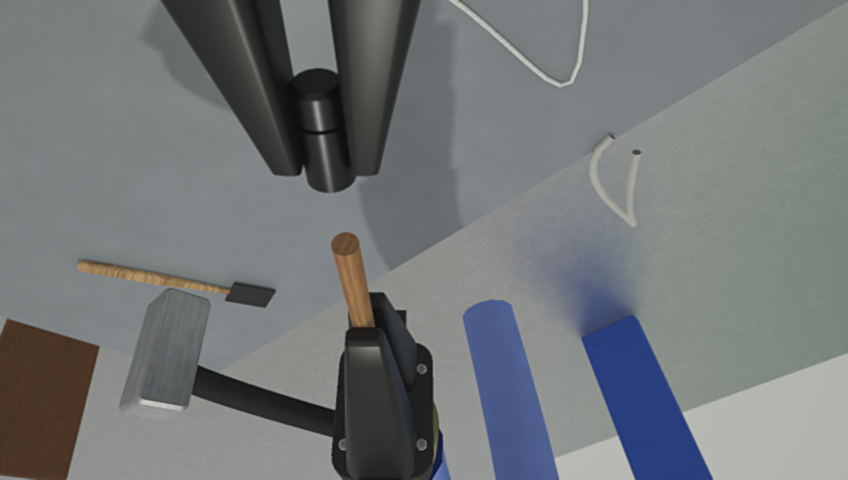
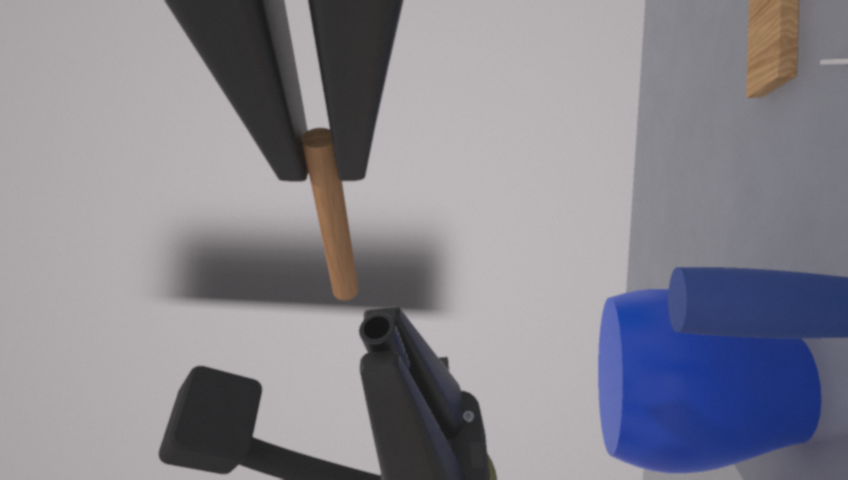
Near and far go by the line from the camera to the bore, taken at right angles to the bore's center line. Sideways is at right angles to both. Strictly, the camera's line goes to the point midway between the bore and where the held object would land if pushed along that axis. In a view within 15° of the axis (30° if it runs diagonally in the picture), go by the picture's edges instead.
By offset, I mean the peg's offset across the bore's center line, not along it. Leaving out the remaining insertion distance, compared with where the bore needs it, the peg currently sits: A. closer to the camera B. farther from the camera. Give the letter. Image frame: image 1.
A

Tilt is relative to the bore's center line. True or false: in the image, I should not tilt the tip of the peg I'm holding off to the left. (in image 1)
True

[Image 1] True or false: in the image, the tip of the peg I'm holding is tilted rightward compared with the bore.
False

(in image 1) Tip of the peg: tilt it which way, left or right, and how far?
2° to the right

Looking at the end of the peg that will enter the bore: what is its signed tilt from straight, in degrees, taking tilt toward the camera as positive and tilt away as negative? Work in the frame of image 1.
9°

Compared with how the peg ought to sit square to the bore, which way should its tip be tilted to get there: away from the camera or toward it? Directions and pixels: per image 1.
Away from the camera
